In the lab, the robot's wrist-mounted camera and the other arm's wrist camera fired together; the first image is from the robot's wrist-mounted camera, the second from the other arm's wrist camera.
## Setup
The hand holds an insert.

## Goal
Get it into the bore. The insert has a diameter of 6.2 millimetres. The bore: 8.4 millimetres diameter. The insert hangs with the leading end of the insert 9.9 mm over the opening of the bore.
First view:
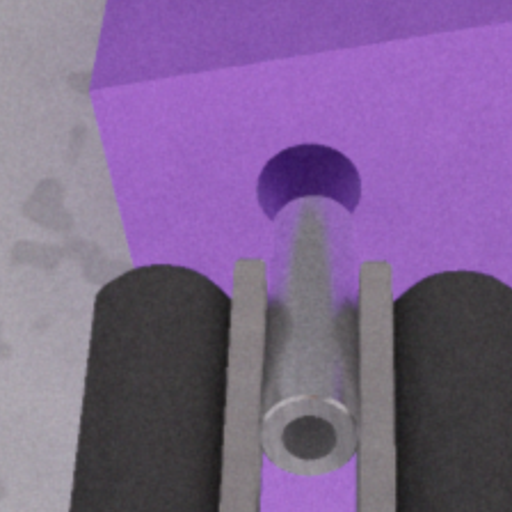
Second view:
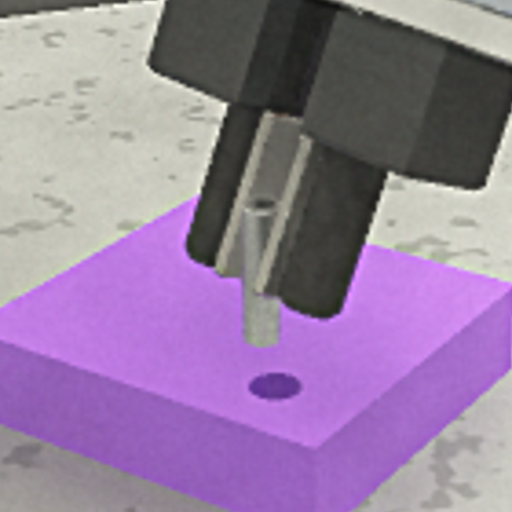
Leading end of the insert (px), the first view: [313, 232]
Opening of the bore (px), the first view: [309, 189]
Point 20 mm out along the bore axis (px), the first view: [317, 347]
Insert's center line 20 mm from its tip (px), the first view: [309, 412]
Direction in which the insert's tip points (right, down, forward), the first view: [0.00, -0.39, 0.92]
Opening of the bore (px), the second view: [275, 386]
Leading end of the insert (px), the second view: [262, 336]
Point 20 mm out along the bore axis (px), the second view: [273, 271]
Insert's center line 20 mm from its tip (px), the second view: [262, 218]
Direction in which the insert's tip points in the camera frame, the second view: [-0.03, 0.84, 0.55]
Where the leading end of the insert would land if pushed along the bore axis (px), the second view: [263, 392]
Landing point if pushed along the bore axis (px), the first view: [310, 161]
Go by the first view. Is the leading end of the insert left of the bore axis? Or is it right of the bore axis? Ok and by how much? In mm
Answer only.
Right, 0.2 mm
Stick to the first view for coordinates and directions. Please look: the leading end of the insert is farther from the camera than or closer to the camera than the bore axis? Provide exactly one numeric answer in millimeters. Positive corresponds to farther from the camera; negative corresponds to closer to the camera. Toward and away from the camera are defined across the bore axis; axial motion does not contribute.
-2.6
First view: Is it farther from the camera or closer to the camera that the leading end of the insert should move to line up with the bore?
Farther
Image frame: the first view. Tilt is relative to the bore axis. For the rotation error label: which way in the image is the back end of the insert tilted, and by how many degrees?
Left, 2.4°
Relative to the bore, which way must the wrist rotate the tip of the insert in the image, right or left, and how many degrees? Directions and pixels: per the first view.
Left, 2.4 degrees
